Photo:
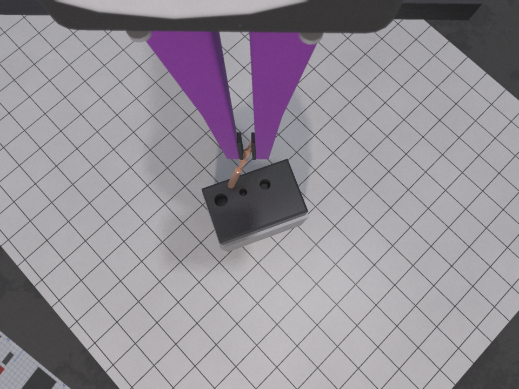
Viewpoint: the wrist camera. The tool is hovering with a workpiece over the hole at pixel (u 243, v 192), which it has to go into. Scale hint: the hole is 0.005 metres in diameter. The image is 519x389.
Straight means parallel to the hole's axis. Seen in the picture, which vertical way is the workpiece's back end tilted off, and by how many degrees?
Up, 10°
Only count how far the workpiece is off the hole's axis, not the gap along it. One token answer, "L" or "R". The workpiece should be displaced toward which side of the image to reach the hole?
R
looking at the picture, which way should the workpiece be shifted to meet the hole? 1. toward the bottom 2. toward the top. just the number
1
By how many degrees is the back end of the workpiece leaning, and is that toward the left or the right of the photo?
15°, toward the right.
